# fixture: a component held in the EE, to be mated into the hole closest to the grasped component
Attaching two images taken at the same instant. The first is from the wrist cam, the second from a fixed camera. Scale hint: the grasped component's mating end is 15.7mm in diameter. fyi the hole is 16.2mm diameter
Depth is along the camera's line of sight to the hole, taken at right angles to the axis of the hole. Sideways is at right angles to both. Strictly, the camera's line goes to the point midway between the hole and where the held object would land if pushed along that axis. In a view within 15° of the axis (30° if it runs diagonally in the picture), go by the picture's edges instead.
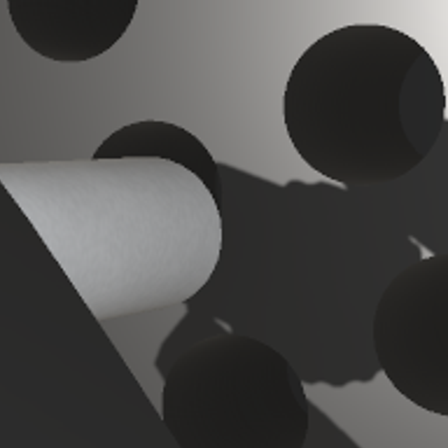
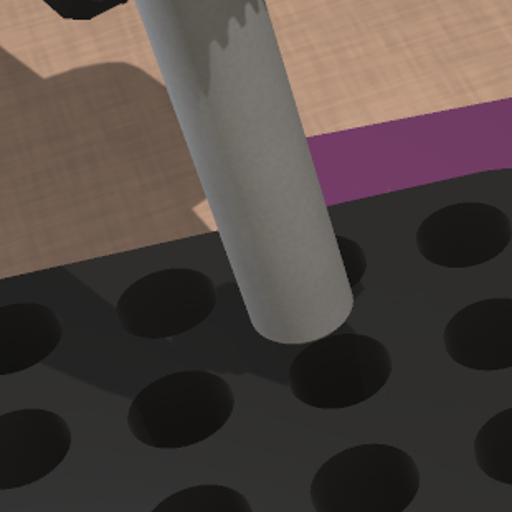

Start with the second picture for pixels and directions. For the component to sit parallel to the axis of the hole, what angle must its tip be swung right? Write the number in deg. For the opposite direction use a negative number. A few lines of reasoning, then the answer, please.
Tip at [303, 311]
50 mm back along its center line: [216, 46]
If it were straight, that would be at [217, 45]
The difference has a component of 1.3 px left
At about 7.74 px/mm, that's 1.3 / 7.74 = 0.2 mm
Its rear end leans asin(0.2 / 50) = 0° that way
So: 0

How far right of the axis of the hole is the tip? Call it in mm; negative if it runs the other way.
-2.6

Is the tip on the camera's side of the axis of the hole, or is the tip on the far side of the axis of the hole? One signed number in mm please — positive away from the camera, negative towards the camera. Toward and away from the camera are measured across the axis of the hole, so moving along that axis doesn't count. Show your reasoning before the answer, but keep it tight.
The second picture: tip at [303, 311], hole at [340, 370]
The first picture: tip at [152, 232], hole at [150, 195]
Let g be the gap along the axis, d the offset away from the second picture's camera, and s the offset to the right in the second picture
s ≈ -2.6 mm
In the second picture it looks 10.3 mm out along the axis: 0.71 g + 0.7 d = 10.3
In the first picture it looks 3.9 mm across the axis (down is positive): 0.94 d + 0.35 s = 3.9
Solving: g = 9.5 mm, d = 5.1 mm
So: 5.1
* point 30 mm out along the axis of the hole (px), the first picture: [16, 208]
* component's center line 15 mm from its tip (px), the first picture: [86, 240]
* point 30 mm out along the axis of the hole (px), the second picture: [295, 228]
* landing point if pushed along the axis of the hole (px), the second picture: [317, 353]
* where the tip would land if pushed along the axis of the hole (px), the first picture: [190, 227]
